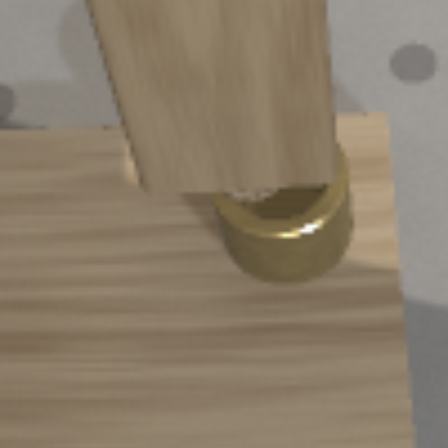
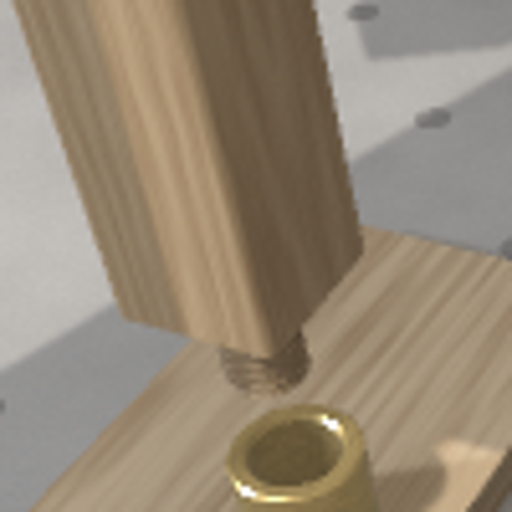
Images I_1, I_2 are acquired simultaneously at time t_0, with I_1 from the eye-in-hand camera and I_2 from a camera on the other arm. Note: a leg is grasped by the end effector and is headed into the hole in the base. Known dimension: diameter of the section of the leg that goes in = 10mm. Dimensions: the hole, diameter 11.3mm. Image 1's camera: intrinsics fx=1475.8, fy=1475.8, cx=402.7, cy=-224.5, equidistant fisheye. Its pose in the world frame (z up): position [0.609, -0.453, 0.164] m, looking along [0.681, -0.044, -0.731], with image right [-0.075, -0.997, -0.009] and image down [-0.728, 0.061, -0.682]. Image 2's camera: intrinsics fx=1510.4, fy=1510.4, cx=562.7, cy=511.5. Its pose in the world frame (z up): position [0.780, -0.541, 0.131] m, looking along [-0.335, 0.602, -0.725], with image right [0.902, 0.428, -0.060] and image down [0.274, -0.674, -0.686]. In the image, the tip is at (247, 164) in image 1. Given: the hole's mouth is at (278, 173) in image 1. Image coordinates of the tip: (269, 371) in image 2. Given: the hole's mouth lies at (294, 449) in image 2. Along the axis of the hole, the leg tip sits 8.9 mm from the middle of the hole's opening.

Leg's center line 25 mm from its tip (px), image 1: (225, 42)
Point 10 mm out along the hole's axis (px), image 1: (271, 132)
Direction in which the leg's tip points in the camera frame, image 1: [0.00, 0.69, 0.73]
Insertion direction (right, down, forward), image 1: [0.01, 0.68, 0.73]
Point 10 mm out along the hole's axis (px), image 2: (278, 386)
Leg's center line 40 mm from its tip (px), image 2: (183, 59)
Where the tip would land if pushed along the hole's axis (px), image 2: (284, 427)
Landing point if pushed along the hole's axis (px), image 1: (255, 199)

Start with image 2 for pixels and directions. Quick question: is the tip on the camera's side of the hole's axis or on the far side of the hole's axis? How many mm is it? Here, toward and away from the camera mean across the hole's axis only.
Far side, 4 mm

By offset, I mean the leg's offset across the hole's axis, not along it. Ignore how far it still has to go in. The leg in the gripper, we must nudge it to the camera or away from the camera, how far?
To the camera, 4 mm.
